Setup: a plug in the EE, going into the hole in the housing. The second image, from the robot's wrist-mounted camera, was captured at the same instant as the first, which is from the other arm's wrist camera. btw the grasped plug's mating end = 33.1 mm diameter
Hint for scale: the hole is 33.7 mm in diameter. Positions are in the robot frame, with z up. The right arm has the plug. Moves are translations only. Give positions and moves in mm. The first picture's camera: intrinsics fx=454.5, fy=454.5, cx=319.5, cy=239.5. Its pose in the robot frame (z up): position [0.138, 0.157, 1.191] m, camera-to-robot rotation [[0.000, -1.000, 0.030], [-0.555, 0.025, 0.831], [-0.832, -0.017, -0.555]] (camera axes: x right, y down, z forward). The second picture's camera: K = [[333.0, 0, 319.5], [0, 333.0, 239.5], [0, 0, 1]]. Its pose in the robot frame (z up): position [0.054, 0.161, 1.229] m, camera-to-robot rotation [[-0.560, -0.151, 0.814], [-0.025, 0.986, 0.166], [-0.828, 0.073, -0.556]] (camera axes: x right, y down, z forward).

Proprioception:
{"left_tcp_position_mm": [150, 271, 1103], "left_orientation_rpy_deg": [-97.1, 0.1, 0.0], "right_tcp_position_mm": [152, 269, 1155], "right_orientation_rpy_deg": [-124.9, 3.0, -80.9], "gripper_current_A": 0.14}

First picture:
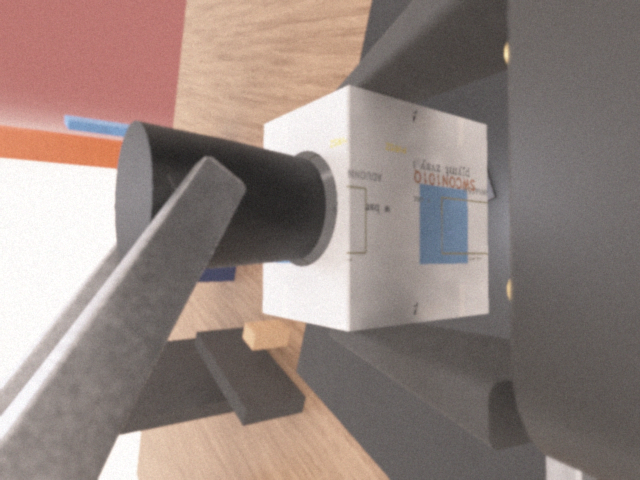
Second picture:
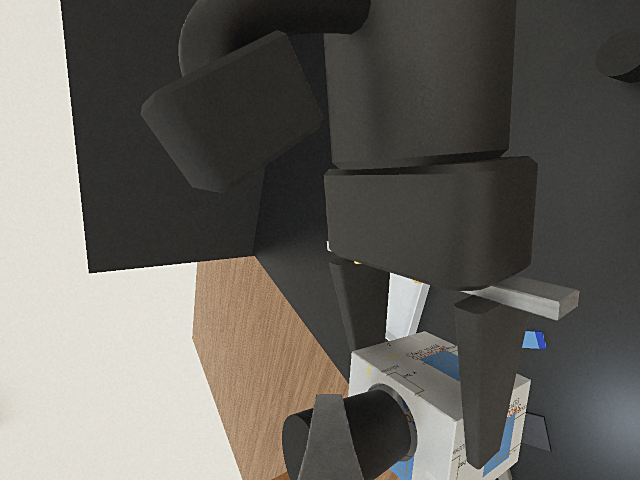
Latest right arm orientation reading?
[-124.9, 3.0, -80.9]

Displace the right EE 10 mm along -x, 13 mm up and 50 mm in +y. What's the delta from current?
[-10, 50, 13]
